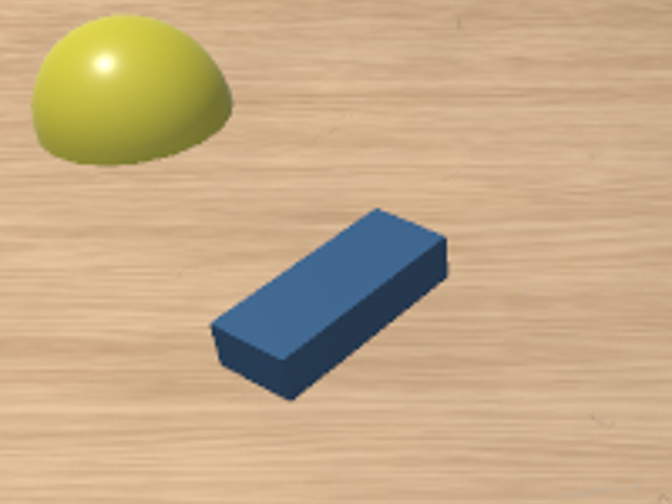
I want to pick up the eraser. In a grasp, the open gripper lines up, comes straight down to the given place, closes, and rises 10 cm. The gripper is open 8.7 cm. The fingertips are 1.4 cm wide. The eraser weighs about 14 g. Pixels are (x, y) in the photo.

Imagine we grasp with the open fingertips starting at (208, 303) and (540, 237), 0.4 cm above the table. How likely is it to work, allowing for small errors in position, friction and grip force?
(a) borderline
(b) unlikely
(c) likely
a
